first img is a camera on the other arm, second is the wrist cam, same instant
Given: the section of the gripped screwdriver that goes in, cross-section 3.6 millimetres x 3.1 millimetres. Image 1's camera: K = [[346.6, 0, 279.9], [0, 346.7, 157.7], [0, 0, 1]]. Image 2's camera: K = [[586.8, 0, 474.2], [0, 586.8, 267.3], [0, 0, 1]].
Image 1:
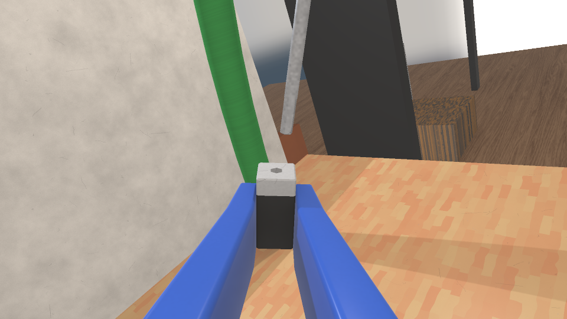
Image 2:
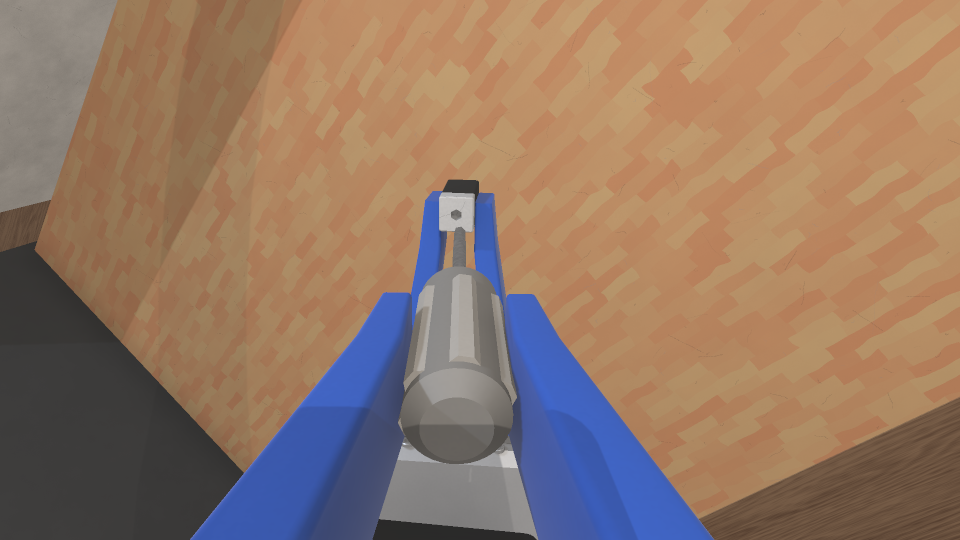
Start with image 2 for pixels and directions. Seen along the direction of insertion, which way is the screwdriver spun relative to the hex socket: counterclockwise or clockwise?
It's spun clockwise.

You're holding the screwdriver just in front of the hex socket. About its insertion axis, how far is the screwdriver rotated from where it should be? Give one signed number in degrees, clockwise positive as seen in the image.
+15°

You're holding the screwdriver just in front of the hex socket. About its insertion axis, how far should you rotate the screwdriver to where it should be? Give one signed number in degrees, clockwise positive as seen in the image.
-15°

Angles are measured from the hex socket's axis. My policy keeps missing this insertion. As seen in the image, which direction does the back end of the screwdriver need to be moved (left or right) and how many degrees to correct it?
Left, 5 degrees

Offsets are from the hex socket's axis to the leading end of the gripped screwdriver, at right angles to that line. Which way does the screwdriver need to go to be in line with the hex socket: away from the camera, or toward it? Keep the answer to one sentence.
It needs to go toward the camera.

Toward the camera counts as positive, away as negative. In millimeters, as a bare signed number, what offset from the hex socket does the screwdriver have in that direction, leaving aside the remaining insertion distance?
-0.8

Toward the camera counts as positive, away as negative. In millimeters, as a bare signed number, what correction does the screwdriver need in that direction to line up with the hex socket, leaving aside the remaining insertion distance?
0.8

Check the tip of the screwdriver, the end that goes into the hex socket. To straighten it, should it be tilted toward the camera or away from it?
Toward the camera

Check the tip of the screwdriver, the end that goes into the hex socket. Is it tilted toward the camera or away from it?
Away from it

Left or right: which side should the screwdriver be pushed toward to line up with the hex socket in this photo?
left

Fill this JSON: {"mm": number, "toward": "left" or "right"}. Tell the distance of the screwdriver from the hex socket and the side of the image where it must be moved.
{"mm": 2.7, "toward": "left"}

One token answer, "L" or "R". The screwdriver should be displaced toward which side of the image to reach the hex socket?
L
